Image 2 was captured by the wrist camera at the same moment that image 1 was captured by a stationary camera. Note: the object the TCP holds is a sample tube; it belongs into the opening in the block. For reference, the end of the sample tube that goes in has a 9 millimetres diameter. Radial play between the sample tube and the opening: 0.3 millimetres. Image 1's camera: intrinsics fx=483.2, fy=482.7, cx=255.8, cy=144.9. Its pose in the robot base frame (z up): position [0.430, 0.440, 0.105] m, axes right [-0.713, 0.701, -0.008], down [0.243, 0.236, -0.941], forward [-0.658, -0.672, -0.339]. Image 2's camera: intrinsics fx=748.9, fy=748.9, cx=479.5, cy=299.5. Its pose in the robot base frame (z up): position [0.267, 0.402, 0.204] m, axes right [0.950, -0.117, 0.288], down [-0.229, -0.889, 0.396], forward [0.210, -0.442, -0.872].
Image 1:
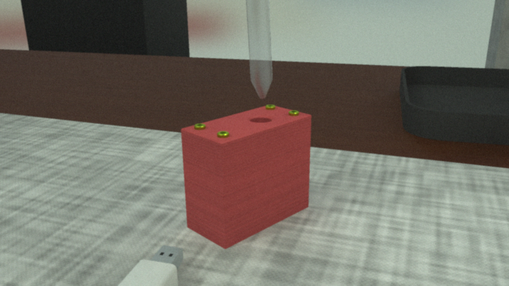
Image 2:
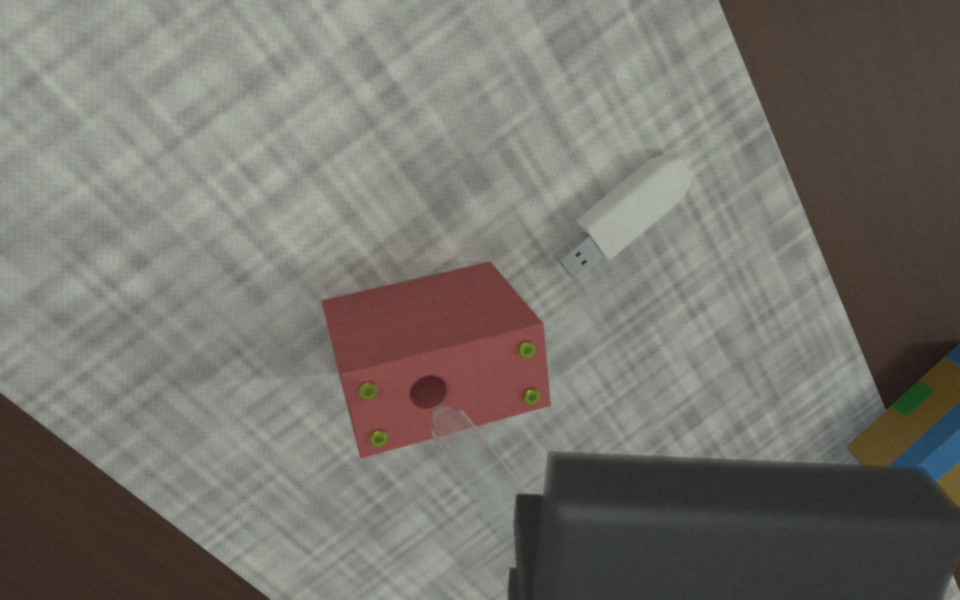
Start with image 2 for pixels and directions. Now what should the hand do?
Swing the sample tube's rear end 7 degrees left, pivoting on its leading end. Shift the sample tube 1 mm to the far side. Then guide it straight in.
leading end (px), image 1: (262, 97)
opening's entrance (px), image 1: (260, 118)
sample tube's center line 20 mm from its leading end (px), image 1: (260, 51)
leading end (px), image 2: (438, 409)
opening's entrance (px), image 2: (429, 394)
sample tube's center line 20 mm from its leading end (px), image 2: (468, 451)
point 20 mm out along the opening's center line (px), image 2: (449, 438)
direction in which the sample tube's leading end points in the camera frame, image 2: [-0.38, -0.33, 0.86]
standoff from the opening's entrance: 10 mm
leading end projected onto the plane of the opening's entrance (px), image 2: (428, 389)
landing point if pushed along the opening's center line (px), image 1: (262, 119)
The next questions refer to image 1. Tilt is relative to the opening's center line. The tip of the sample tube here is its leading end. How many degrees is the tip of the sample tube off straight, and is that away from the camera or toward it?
6°, away from the camera
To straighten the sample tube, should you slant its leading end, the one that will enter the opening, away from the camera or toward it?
toward
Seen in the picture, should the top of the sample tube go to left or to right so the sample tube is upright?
right
